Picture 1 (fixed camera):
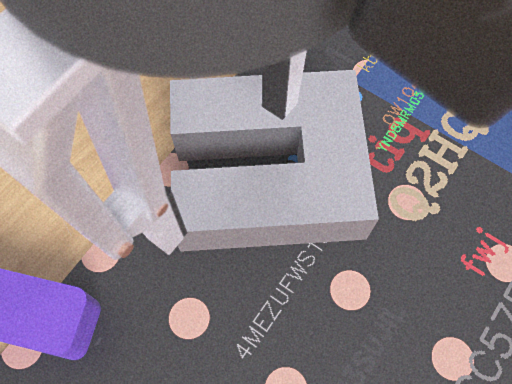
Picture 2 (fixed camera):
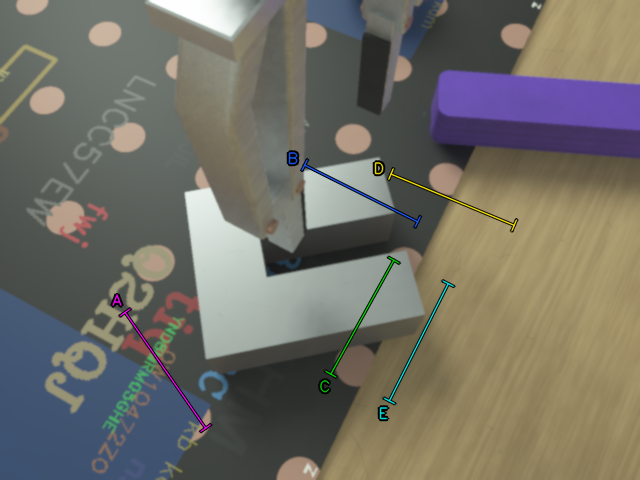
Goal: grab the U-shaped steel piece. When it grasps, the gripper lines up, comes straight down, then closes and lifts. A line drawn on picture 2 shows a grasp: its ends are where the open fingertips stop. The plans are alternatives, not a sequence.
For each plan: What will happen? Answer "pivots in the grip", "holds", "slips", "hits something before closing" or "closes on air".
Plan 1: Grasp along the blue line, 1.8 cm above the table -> slips
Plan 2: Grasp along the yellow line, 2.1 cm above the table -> hits something before closing
